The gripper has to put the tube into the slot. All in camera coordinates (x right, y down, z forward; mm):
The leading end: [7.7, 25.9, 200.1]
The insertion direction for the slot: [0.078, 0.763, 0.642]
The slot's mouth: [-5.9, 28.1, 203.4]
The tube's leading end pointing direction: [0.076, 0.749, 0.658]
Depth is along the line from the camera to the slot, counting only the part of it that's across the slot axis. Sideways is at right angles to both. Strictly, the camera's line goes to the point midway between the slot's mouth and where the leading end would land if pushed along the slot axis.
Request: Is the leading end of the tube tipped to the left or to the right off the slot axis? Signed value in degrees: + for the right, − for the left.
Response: 0
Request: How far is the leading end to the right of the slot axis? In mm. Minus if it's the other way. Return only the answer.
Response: 14
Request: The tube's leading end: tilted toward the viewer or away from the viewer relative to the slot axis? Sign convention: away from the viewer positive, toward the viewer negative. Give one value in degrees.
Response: 1
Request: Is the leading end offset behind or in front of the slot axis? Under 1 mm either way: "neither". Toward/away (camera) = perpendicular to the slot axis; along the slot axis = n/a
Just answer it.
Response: in front
